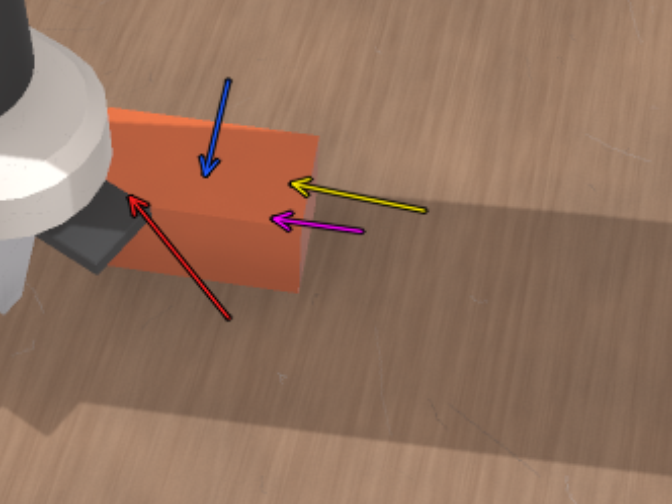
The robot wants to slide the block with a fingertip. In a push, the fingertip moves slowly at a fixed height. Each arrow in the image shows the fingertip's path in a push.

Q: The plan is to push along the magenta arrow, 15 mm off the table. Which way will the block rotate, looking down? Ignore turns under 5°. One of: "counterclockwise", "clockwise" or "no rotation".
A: no rotation
